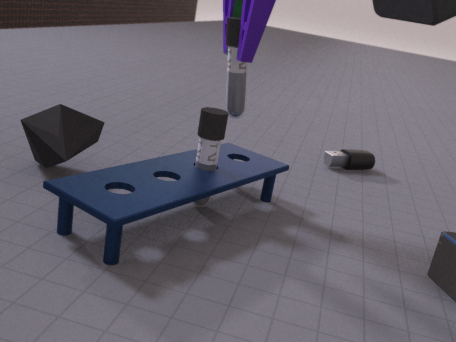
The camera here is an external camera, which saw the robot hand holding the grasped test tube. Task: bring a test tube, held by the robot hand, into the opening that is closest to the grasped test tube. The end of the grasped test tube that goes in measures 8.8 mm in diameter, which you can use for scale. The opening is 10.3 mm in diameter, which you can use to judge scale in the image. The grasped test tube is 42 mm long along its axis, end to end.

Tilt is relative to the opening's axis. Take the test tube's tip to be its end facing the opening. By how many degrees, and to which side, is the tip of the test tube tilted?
7° to the right
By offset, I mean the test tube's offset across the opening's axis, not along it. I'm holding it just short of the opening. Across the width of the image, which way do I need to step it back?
To the right.
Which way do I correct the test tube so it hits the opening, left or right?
right
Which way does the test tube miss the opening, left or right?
left
